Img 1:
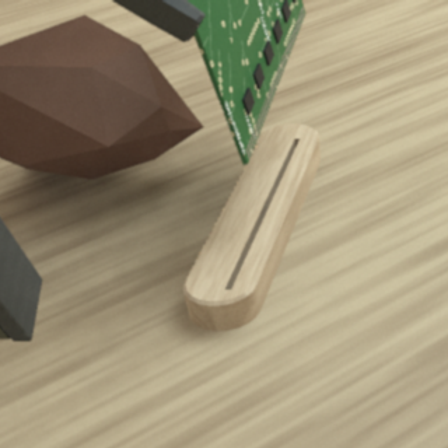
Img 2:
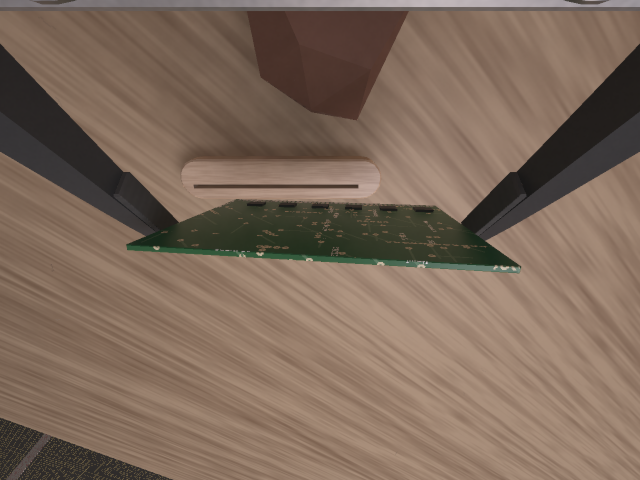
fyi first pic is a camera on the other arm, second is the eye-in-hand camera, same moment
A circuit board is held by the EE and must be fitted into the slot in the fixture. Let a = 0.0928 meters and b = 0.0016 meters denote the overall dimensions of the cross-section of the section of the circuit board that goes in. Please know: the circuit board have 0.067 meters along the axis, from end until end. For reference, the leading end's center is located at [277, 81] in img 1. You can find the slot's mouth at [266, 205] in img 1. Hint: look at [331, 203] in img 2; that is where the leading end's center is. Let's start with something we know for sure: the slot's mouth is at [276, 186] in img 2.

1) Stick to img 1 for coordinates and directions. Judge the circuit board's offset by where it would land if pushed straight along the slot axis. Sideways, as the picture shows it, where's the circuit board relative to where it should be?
Too far right
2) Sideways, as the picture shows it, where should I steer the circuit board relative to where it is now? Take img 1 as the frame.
Further left
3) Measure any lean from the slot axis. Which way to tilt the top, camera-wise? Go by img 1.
Away from the camera.
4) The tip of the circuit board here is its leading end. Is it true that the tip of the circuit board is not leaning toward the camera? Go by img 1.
Yes
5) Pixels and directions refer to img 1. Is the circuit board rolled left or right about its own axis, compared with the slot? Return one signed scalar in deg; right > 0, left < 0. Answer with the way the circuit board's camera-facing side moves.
0.0
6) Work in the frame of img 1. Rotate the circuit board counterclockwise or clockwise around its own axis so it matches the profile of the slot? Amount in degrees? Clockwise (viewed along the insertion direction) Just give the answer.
0.0°
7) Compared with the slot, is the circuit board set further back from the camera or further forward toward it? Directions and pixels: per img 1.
Further back
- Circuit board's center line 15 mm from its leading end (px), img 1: [265, 41]
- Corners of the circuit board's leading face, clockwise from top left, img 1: [300, 17], [304, 17], [249, 160], [245, 160]
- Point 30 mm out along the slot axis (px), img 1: [255, 122]
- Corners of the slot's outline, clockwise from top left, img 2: [196, 184], [355, 184], [354, 188], [197, 188]
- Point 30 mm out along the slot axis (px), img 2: [266, 204]
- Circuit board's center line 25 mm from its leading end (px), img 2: [325, 216]
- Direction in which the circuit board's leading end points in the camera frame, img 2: [0.13, -0.32, 0.94]
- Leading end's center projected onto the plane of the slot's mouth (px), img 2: [329, 186]
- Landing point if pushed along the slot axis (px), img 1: [287, 160]
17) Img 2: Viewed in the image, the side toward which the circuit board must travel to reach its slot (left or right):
Left
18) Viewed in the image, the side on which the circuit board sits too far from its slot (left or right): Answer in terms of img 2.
Right
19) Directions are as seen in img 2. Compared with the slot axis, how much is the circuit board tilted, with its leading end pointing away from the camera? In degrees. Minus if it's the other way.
6.4
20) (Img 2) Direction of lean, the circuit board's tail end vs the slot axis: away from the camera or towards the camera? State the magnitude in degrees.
6.4° towards
